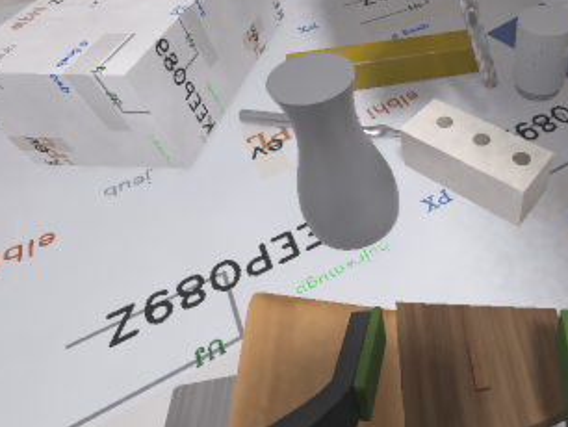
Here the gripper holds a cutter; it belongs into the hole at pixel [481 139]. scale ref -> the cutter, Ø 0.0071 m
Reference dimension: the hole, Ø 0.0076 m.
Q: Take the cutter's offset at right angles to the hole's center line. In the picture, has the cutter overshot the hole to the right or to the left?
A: It has overshot to the right.
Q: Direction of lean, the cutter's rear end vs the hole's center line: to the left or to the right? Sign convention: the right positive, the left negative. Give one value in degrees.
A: -16
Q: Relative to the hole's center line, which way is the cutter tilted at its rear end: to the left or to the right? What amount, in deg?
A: 16° left
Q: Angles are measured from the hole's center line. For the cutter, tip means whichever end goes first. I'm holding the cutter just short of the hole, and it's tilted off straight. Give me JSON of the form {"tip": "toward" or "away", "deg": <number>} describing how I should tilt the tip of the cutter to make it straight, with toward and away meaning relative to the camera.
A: {"tip": "away", "deg": 8}
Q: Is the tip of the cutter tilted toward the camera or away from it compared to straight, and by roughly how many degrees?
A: Toward the camera, 8°
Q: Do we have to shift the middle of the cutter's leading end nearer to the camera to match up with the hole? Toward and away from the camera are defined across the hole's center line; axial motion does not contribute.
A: yes
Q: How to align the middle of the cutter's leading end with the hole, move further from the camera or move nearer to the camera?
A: nearer
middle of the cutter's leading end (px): [491, 85]
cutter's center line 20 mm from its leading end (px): [480, 46]
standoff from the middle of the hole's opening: 3.1 mm
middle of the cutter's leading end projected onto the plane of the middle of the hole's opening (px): [491, 91]
